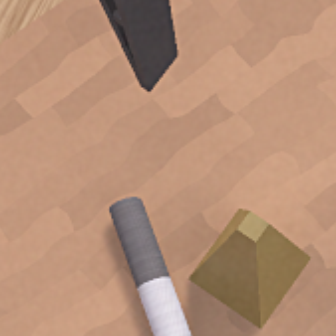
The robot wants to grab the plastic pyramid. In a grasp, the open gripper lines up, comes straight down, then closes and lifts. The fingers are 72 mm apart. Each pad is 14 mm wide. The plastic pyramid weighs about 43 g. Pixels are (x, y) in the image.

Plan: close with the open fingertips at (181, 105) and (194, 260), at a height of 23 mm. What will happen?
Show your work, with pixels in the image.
Way in: a finger hits the plastic pyramid at (209, 256).
Answer: A finger hits the plastic pyramid on the way in.
